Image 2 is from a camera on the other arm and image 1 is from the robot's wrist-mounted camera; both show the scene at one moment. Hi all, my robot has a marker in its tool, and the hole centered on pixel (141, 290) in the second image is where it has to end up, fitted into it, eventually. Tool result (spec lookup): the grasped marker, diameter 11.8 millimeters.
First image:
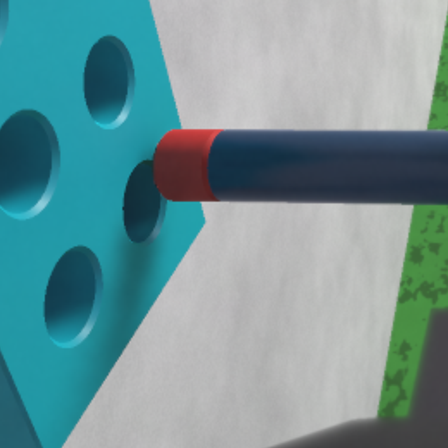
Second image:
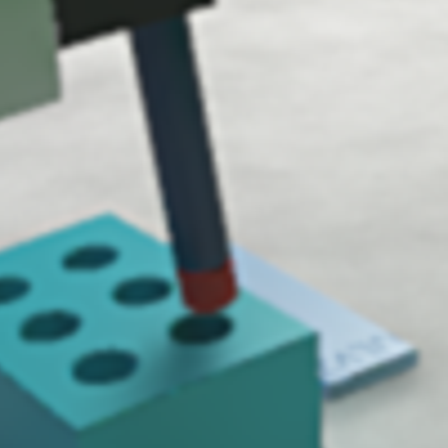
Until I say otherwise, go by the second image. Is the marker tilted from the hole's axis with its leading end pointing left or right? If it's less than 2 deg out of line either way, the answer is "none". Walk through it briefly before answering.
Leading end at [211, 302]
50 mm back along its center line: [166, 66]
If it were straight, that would be at [192, 63]
The difference has a component of 26.5 px left
At about 5.53 px/mm, that's 26.5 / 5.53 = 4.8 mm
Its tail end leans asin(4.8 / 50) = 6° that way, so its leading end points right
Answer: right
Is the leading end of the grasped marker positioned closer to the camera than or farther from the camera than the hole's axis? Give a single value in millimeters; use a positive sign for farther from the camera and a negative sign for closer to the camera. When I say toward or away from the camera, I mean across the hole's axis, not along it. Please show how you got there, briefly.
The second image: leading end at [211, 302], hole at [141, 290]
The first image: leading end at [169, 164], hole at [110, 82]
Let g be the gap along the axis, d the offset away from the second image's camera, and s the offset to the right in the second image
s ≈ 13.9 mm
In the second image it looks -3.9 mm out along the axis: 0.89 g + 0.45 d - 0.01 s = -3.9
In the first image it looks 13.4 mm across the axis (down is positive): -1.0 d + 0.03 s = 13.4
Solving: g = 2.3 mm, d = -13.0 mm
Answer: -13.0
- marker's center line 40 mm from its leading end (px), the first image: [407, 167]
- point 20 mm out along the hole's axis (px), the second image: [131, 203]
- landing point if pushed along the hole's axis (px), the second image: [212, 312]
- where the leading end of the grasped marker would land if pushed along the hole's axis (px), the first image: [155, 164]
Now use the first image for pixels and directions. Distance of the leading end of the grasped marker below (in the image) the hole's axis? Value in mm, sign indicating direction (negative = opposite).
12.7
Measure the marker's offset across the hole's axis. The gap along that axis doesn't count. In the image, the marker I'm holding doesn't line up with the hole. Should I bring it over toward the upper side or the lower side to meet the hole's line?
upper
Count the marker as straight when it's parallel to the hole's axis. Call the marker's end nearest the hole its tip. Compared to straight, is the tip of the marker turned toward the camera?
No
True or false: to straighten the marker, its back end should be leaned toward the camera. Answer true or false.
false
